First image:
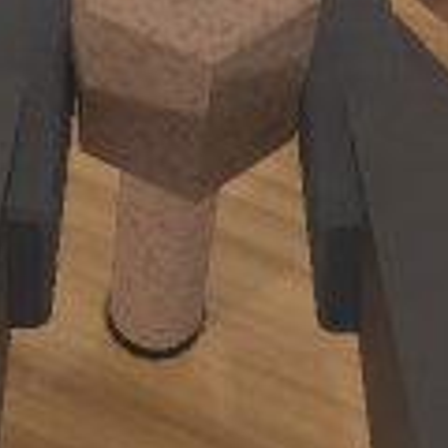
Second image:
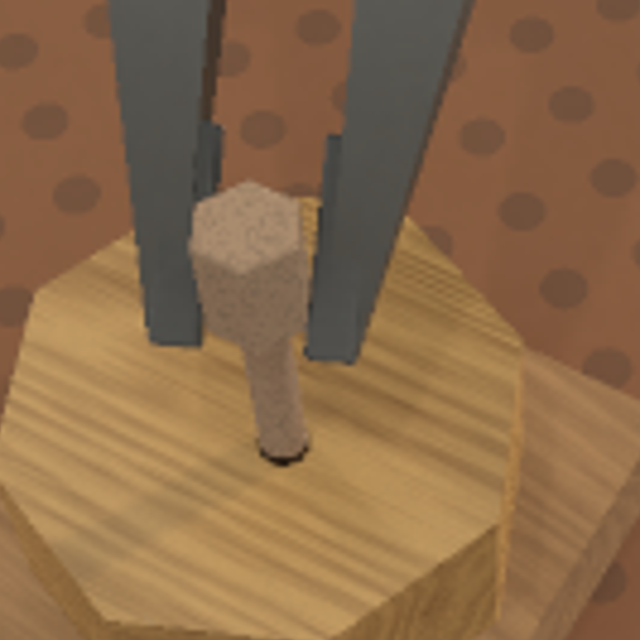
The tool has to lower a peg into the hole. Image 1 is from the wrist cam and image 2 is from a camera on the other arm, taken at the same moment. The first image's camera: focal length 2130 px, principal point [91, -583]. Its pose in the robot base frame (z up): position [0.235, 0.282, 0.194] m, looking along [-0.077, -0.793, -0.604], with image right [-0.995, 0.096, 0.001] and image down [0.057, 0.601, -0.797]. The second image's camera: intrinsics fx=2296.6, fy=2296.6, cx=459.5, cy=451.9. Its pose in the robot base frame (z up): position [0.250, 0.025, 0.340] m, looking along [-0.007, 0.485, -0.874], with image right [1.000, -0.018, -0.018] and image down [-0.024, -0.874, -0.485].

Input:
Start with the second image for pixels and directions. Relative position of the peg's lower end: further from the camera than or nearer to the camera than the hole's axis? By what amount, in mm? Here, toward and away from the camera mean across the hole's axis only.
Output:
0.0 mm
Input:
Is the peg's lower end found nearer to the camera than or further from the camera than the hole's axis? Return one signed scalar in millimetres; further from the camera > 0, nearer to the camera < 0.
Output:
0.0
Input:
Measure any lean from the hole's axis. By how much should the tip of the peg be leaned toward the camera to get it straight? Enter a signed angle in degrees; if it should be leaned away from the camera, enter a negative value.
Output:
-5.9°
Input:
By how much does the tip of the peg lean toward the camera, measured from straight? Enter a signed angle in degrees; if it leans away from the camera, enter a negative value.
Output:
5.9°
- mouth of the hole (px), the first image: [154, 311]
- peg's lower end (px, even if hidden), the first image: [155, 308]
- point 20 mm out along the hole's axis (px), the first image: [160, 159]
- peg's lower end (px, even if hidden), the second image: [284, 442]
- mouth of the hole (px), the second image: [284, 443]
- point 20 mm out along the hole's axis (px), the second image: [272, 374]
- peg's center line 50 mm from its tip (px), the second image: [244, 224]
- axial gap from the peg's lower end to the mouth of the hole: 0.4 mm
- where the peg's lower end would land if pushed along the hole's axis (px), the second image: [284, 443]
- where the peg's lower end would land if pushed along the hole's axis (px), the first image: [155, 311]
